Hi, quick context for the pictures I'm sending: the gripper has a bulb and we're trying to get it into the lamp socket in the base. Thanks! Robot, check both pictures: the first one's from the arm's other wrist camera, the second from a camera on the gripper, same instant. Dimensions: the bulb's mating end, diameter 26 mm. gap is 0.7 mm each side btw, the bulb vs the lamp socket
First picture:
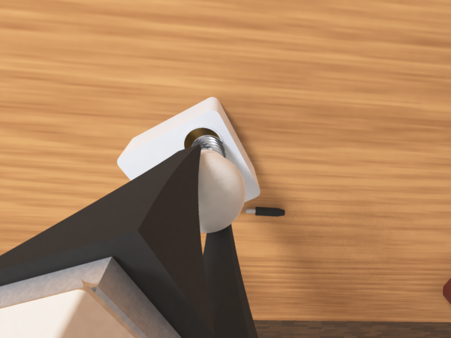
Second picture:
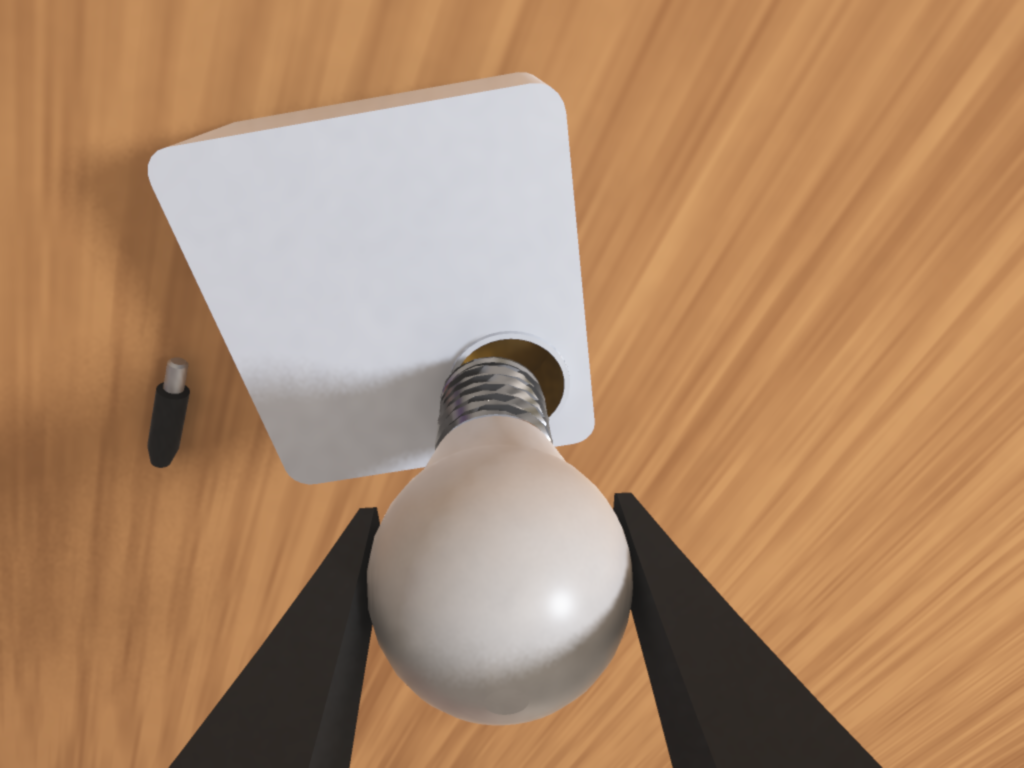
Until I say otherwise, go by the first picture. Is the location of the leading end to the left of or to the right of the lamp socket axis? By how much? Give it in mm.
4.1 mm right
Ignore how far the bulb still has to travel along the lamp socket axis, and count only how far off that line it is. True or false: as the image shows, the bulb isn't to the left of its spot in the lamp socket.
True
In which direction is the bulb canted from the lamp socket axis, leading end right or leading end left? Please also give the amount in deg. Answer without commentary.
0°
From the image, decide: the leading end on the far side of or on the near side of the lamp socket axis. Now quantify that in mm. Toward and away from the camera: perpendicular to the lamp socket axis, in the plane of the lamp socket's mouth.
3.0 mm to the far side
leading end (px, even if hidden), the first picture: [208, 150]
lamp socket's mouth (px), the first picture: [202, 145]
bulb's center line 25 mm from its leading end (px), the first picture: [207, 166]
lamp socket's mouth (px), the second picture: [509, 388]
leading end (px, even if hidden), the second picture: [492, 399]
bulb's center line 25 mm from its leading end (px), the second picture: [495, 463]
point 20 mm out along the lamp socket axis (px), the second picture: [514, 436]
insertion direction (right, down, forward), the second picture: [-0.06, -0.52, 0.85]
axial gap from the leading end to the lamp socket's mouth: 1.1 mm
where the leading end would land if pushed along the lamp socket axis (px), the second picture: [491, 397]
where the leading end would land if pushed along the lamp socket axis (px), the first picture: [208, 149]
